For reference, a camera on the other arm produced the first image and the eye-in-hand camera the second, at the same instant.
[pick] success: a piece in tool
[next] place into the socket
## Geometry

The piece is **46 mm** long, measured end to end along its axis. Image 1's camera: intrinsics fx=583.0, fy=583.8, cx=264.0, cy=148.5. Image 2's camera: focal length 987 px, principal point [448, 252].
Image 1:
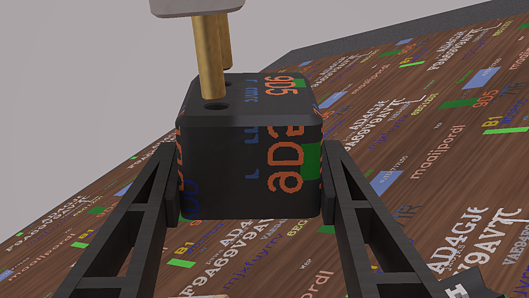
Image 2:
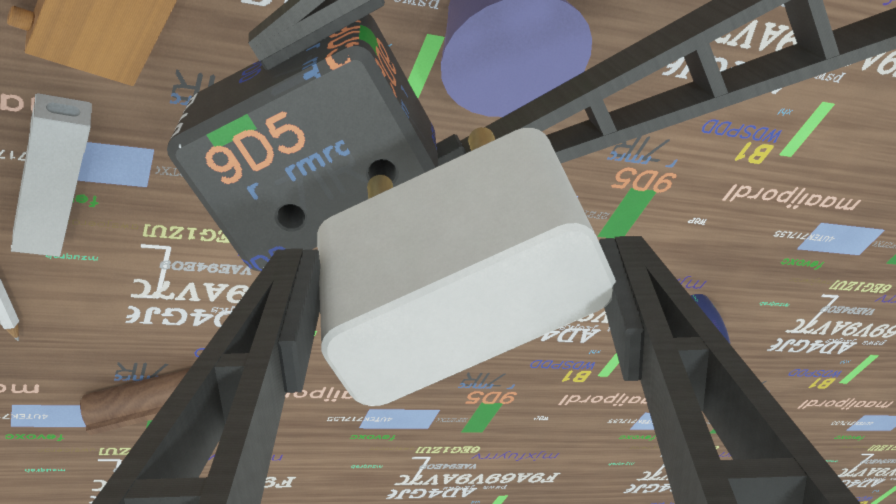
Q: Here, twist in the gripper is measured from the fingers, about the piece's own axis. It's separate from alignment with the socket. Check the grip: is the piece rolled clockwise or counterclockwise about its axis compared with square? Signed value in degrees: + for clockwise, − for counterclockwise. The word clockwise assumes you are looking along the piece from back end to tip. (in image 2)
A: -22
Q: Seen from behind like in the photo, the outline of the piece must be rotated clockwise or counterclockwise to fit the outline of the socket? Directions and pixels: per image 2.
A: counterclockwise
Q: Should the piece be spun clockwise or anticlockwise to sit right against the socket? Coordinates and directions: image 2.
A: anticlockwise
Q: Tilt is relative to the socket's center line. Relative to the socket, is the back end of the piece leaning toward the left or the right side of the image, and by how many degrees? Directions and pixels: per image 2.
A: Toward the right side, 5 degrees
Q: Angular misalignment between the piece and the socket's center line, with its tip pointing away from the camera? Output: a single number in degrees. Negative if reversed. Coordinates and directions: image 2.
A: -3
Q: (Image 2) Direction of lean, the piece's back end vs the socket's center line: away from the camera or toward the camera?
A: away
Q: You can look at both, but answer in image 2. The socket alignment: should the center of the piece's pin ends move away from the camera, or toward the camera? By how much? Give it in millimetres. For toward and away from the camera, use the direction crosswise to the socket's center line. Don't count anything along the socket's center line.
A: away, 10.7 mm
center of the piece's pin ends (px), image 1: [218, 82]
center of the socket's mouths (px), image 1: [219, 94]
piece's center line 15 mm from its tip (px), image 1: [209, 4]
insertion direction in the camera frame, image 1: [0.01, 0.93, 0.36]
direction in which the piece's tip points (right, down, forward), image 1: [0.09, 0.91, 0.40]
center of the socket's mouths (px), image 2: [336, 195]
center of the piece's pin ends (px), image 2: [429, 161]
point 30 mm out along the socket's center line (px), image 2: [326, 281]
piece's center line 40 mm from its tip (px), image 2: [463, 295]
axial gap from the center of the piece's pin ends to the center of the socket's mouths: 7.8 mm
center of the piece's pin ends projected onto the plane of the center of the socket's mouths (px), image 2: [428, 143]
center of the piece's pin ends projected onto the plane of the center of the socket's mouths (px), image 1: [220, 120]
